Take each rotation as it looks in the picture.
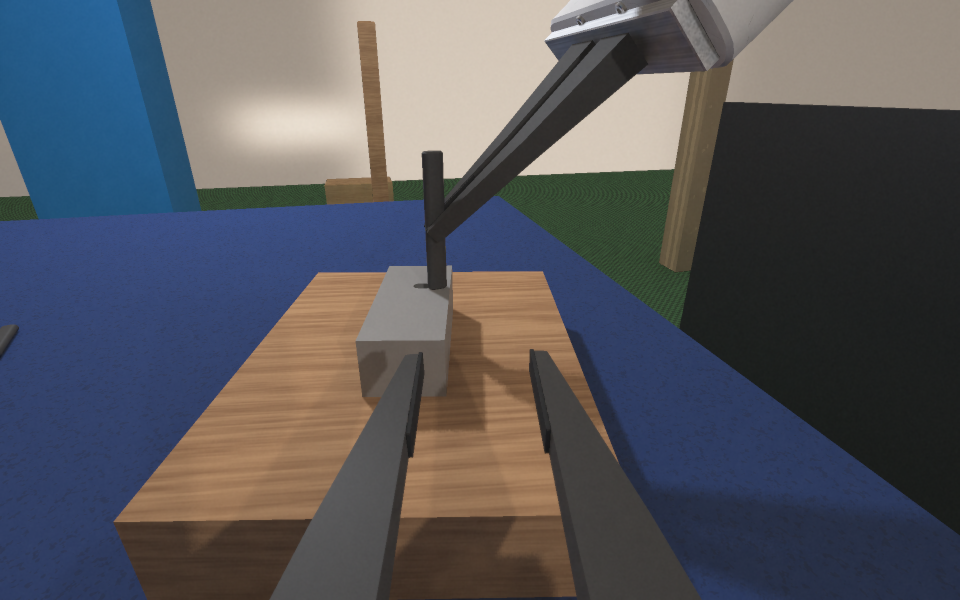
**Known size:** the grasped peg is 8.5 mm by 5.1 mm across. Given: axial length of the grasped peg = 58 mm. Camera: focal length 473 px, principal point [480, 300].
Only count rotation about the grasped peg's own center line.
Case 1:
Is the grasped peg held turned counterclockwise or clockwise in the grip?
counterclockwise
